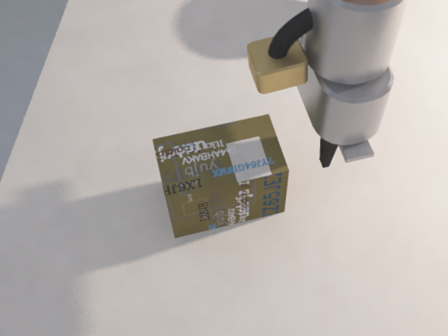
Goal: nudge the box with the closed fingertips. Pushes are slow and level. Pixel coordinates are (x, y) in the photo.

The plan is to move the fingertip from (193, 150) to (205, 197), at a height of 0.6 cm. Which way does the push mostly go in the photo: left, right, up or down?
down

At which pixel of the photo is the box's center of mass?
(221, 177)

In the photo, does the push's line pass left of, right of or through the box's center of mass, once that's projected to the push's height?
Left of it

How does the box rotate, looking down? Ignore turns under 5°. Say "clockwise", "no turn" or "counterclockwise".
counterclockwise
